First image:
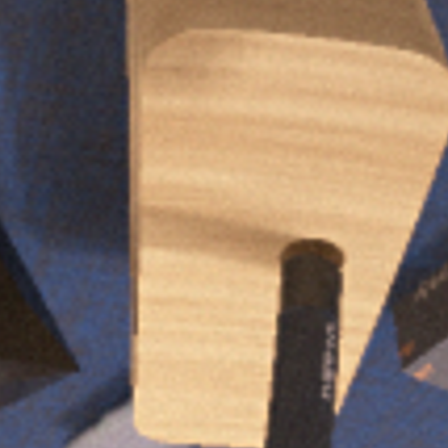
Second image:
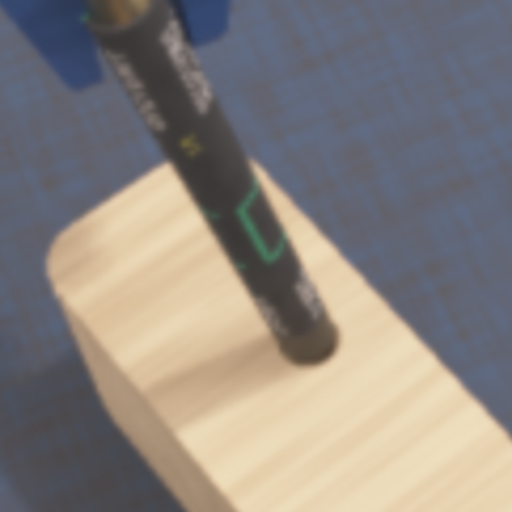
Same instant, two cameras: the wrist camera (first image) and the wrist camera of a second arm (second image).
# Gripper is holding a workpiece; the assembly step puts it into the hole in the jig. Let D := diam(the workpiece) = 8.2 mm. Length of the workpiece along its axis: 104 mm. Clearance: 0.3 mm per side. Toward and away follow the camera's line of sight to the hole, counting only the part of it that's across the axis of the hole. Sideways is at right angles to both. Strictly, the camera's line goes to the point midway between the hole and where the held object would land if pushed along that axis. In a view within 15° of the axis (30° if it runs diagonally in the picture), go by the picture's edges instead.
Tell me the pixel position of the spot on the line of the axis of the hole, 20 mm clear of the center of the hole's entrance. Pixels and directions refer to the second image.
(293, 267)

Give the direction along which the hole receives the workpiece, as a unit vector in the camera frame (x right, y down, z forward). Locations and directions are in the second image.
[0.04, 0.54, 0.84]

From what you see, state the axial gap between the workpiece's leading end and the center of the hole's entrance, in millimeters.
1.5 mm

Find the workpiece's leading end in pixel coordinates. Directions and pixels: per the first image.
(312, 268)

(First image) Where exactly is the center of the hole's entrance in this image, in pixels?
(312, 259)

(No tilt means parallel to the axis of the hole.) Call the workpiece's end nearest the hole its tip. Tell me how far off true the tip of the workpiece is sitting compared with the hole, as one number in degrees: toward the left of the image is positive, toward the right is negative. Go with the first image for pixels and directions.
-8°

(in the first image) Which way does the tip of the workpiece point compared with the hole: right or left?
Right

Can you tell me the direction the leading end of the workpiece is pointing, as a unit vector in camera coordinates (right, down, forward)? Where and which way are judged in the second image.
[0.14, 0.45, 0.88]

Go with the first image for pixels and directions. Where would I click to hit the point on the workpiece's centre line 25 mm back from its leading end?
(300, 428)

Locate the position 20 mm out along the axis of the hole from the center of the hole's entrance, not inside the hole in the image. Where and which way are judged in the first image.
(327, 385)

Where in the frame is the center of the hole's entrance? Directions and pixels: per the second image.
(309, 339)

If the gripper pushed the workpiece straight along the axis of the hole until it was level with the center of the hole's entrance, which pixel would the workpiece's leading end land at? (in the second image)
(309, 341)

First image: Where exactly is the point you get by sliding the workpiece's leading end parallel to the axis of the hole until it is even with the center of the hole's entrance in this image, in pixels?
(311, 259)

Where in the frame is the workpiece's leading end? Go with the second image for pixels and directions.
(307, 336)

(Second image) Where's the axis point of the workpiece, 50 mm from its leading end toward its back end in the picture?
(217, 174)
